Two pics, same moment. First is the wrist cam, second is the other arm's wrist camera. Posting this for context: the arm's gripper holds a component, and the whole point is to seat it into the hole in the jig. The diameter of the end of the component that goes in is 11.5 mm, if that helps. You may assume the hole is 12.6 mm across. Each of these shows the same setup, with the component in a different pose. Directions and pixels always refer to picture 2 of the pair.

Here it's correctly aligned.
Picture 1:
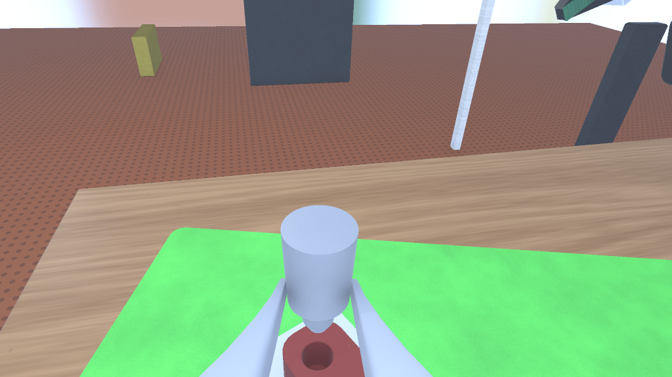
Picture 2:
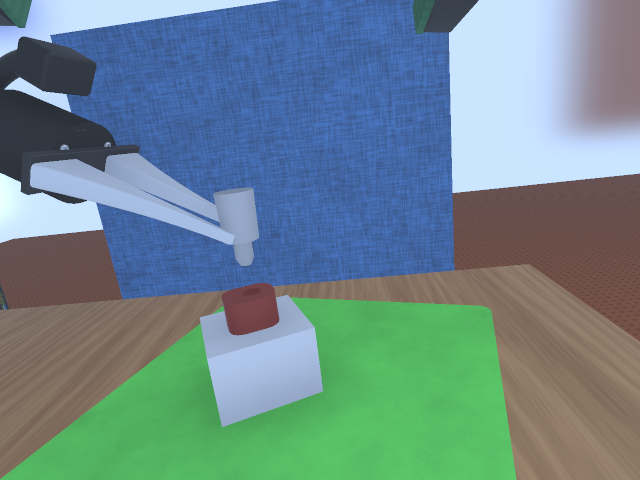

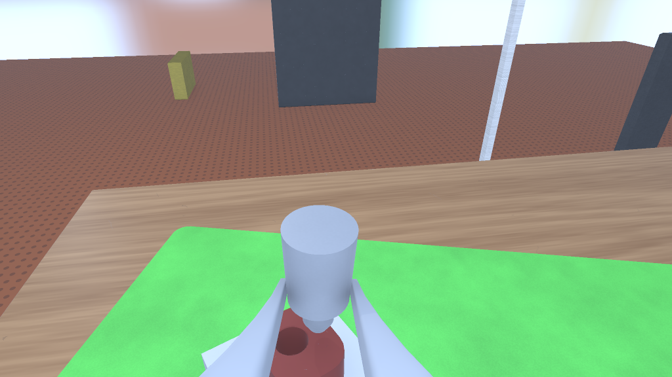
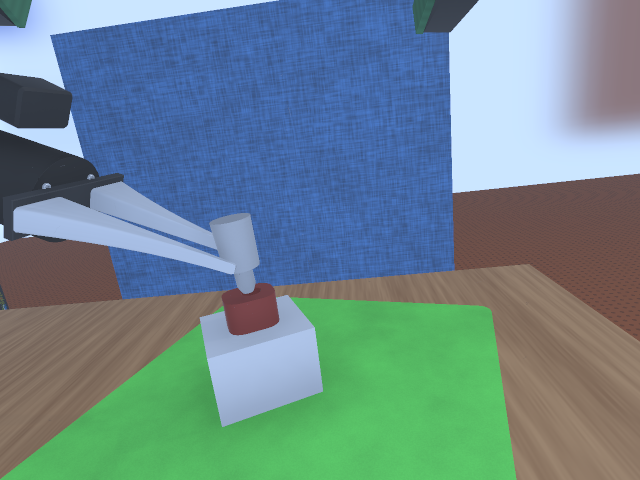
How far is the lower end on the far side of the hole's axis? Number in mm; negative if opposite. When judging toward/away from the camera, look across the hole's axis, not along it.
-10

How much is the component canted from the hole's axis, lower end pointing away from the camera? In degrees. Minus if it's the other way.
0
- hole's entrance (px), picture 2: (250, 291)
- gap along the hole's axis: 4 mm
